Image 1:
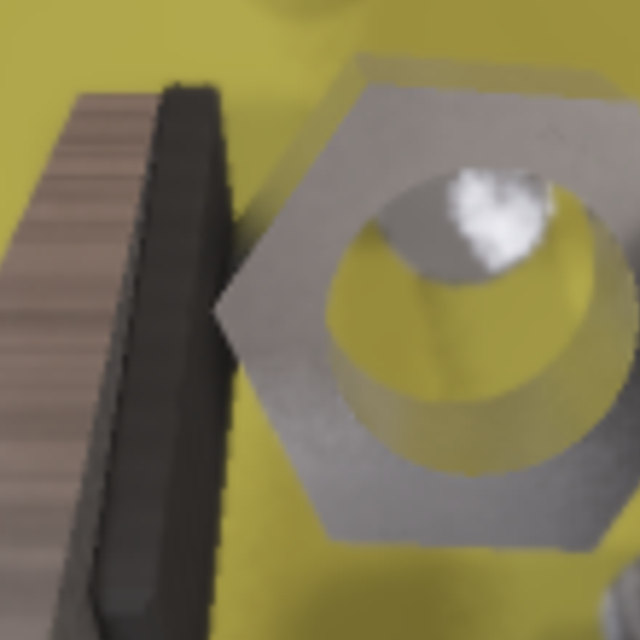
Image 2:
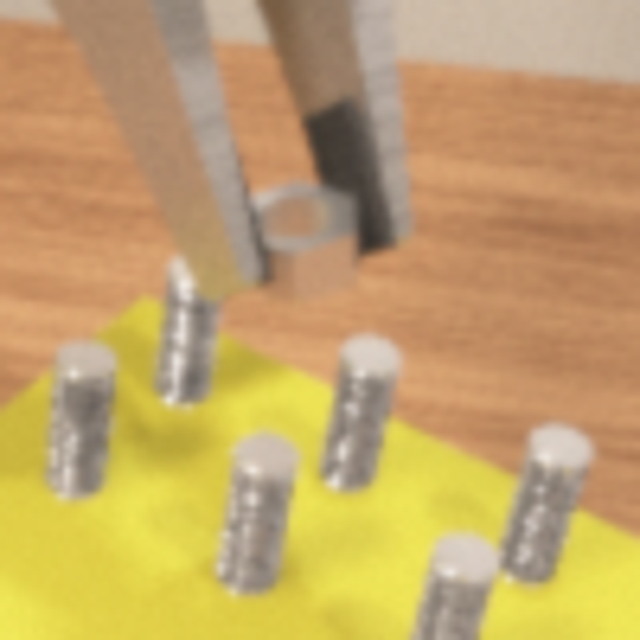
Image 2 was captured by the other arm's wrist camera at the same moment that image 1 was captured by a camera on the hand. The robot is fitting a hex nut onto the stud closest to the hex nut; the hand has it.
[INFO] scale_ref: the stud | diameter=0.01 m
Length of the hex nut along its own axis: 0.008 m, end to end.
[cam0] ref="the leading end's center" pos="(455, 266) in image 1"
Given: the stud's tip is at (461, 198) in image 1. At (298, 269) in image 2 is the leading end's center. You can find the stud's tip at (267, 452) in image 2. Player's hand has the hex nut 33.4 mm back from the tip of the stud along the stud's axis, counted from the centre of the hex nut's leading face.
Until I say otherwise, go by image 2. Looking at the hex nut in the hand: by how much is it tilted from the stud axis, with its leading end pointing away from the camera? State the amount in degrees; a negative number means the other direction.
-2

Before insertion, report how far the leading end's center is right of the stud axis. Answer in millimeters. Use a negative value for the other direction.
-0.1

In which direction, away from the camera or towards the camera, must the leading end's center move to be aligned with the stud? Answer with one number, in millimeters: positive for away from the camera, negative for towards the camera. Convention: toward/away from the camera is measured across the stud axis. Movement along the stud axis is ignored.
-0.2

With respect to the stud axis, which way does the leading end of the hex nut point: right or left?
Right
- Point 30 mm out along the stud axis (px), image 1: (458, 251)
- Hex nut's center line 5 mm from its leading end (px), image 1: (471, 298)
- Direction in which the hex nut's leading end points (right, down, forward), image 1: [-0.12, -0.15, 0.98]
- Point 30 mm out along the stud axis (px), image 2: (295, 290)
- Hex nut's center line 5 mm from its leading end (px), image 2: (297, 238)
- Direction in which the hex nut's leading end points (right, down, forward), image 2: [0.08, 0.78, 0.62]
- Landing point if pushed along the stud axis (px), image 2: (267, 451)
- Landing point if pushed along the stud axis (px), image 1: (459, 202)

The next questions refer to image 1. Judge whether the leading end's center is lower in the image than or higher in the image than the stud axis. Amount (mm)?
0.2 mm lower

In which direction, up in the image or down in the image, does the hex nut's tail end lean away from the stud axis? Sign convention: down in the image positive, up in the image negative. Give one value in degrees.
7
